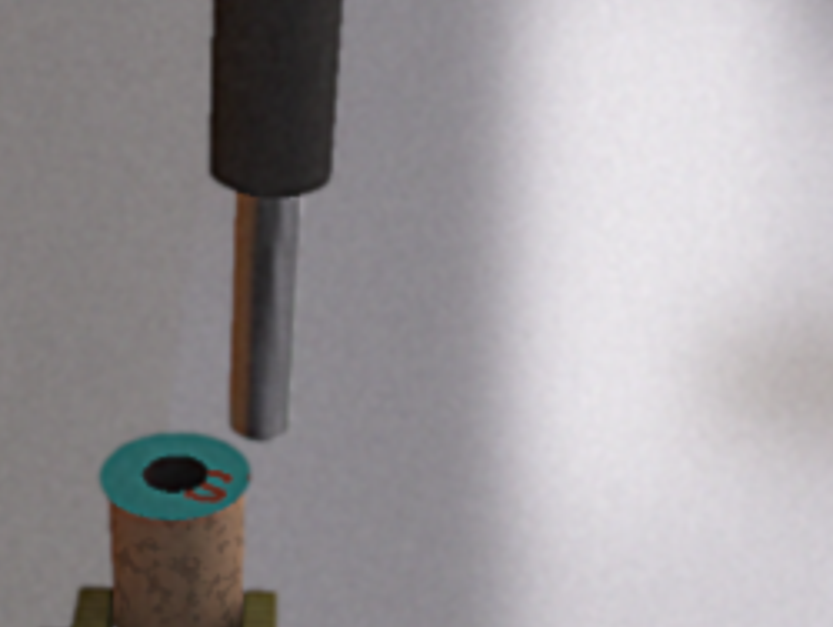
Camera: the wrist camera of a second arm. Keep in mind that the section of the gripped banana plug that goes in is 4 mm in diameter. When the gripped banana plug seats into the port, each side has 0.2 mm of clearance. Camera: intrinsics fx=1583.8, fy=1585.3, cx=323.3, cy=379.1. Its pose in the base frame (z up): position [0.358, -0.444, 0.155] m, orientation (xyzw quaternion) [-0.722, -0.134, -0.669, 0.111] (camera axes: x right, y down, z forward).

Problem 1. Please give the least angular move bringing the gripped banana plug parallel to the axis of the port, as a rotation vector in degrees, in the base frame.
[-1, -1, 0]
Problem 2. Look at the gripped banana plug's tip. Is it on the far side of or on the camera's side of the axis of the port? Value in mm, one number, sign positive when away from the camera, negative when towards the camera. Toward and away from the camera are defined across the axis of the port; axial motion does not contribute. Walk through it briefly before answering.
Tip at [258, 430], port at [175, 474]
Gap along the axis ≈ 5.3 mm
Pushed straight in, it lands at [257, 498]
Its miss has a component of 25.2 px towards the camera
Scale that way ≈ 8.85 px/mm
Offset = 25.2 / 8.85 = 2.8 mm
Answer: -2.8
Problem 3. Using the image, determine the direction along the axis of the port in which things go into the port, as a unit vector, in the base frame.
[0.78, -0.62, -0.06]
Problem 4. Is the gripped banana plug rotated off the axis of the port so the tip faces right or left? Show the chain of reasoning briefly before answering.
Tip at [258, 430]
20 mm back along its center line: [271, 139]
If it were straight, that would be at [261, 138]
The difference has a component of 10.1 px right
At about 17.54 px/mm, that's 10.1 / 17.54 = 0.6 mm
Its back end leans asin(0.6 / 20) = 2° that way, so its tip points left
Answer: left
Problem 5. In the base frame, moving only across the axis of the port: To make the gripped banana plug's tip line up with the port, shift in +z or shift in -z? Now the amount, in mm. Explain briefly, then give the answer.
Move right ≈ -5.4 mm, along [0.13, 0.08, 0.99]
Move away from the camera ≈ 2.9 mm, along [0.61, 0.78, -0.14]
z: -5.4 × 0.99 + 2.9 × -0.14 = -5.8 mm
Answer: 5.8 mm -z
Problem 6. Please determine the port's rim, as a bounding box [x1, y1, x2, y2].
[142, 455, 208, 493]
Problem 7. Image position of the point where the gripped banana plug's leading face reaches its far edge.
[258, 418]
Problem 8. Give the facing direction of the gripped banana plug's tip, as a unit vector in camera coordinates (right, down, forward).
[-0.06, 0.85, 0.53]
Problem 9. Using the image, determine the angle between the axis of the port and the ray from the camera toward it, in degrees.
55
